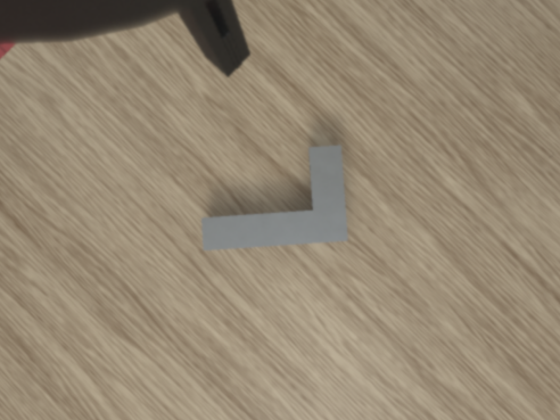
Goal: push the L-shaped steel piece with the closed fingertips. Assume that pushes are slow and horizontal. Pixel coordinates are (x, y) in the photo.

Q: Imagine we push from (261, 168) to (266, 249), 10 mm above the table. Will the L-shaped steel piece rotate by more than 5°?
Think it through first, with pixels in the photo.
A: In the photo, it goes mostly down.
The center of mass is at (291, 213).
The push's line passes left of the center of mass.
Pushing down, left of the center of mass, turns it counterclockwise.
Answer: Yes
